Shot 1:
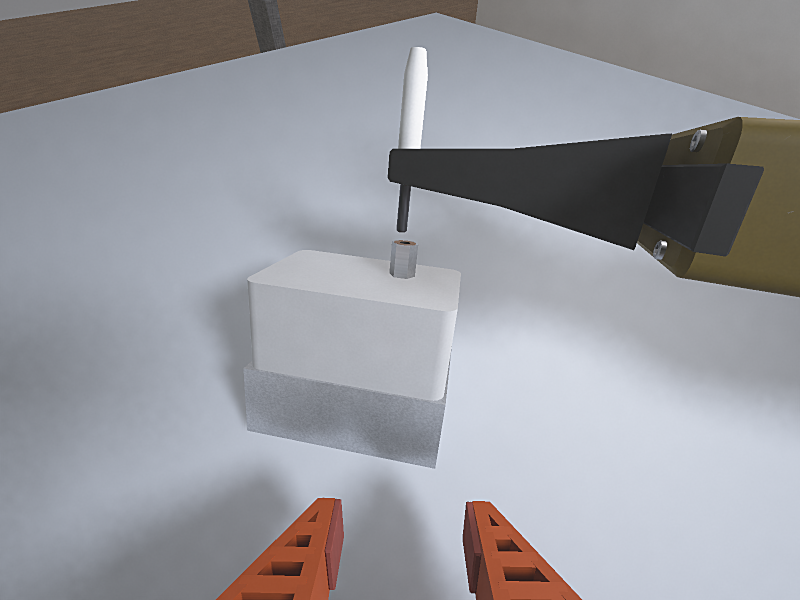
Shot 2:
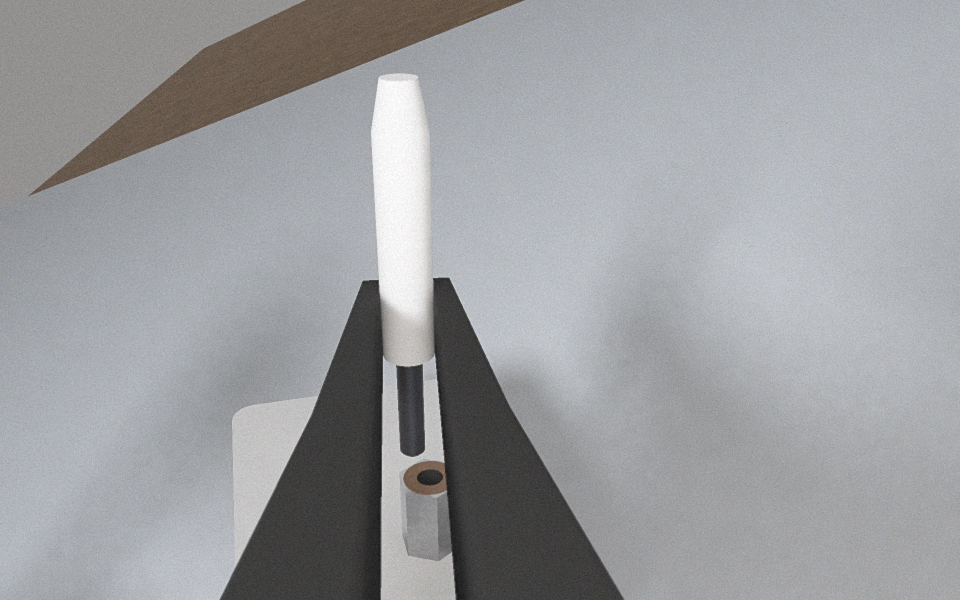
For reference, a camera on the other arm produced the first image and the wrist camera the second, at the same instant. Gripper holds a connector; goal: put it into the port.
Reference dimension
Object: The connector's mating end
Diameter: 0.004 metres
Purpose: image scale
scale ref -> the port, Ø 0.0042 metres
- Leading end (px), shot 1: (401, 231)
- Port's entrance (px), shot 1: (405, 242)
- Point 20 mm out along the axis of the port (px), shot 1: (410, 189)
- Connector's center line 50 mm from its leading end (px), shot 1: (415, 79)
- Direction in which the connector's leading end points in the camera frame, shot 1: [-0.09, 0.93, 0.37]
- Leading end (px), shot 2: (412, 451)
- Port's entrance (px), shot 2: (429, 477)
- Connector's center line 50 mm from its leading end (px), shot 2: (400, 143)
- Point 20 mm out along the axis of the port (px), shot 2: (426, 370)
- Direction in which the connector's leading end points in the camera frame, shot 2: [0.00, 0.90, 0.44]
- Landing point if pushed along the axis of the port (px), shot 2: (413, 474)
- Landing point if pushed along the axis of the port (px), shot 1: (400, 243)
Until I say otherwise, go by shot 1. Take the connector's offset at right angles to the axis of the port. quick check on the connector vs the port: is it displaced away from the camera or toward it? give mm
toward the camera, 2 mm
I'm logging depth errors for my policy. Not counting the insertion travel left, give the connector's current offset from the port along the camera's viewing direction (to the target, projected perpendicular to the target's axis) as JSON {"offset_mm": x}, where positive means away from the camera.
{"offset_mm": -2}
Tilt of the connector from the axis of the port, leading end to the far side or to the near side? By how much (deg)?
0°
